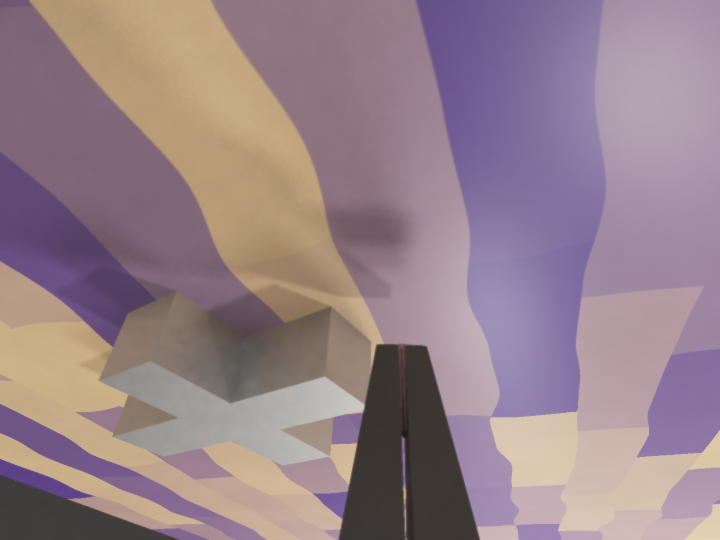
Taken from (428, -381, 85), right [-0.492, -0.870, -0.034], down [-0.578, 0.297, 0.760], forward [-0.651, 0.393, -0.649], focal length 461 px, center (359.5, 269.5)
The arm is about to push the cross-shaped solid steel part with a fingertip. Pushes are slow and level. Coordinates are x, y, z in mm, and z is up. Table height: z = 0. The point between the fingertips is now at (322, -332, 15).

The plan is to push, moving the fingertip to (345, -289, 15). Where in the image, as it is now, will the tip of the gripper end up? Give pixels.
(234, 347)

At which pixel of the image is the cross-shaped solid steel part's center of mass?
(237, 390)

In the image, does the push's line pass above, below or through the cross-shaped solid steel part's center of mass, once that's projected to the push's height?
Above it

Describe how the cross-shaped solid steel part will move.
It slides, and turns counterclockwise by about 30° (seen from above).

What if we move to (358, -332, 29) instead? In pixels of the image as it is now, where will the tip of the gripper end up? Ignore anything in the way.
(332, 329)

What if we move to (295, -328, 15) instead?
(425, 390)

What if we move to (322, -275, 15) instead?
(248, 386)

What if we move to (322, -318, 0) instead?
(359, 318)
